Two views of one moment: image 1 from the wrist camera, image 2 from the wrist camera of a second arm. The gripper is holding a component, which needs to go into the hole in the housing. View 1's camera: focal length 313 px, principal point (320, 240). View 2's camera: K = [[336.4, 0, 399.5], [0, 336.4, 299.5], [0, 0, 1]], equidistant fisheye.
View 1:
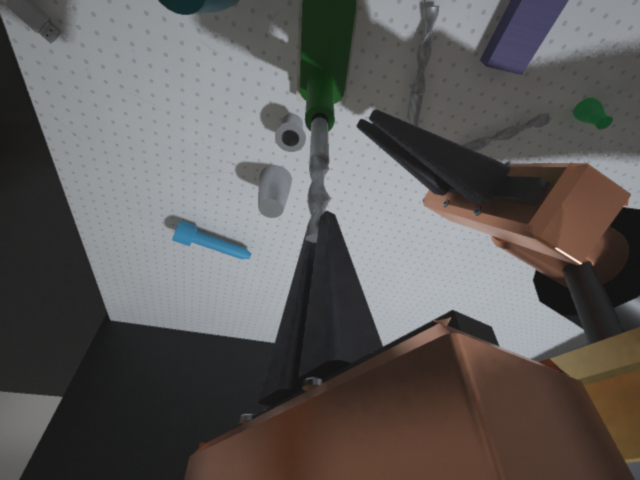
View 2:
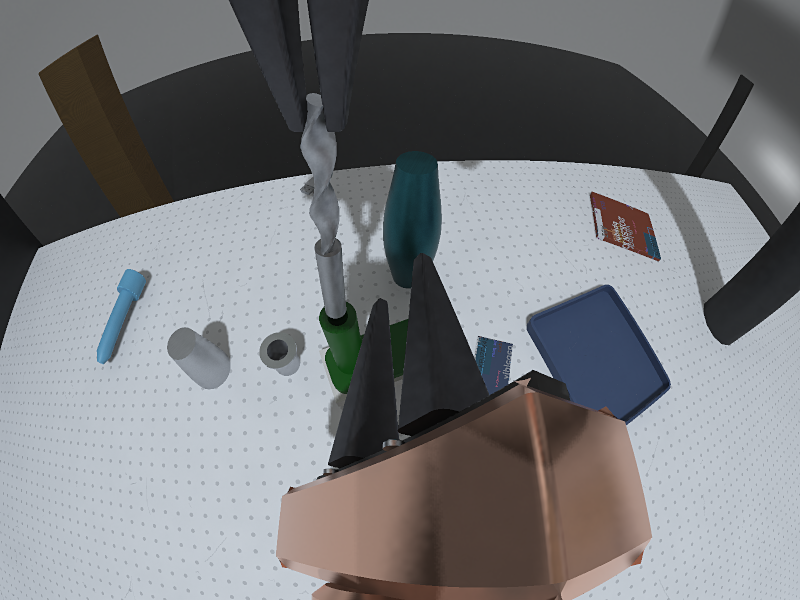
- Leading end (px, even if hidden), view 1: (319, 125)
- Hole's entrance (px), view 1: (319, 120)
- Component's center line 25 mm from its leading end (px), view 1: (319, 142)
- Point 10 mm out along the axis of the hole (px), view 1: (319, 127)
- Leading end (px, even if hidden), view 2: (335, 310)
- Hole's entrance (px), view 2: (337, 316)
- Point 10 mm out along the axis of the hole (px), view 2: (334, 307)
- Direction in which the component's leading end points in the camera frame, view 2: [-0.09, 0.55, 0.83]
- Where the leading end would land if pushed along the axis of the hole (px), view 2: (337, 316)
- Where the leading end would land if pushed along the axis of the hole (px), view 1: (319, 120)
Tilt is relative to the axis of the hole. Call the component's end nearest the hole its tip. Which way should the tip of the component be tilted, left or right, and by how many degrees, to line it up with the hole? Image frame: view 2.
Right, 4 degrees
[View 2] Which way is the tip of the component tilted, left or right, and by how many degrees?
Left, 4 degrees
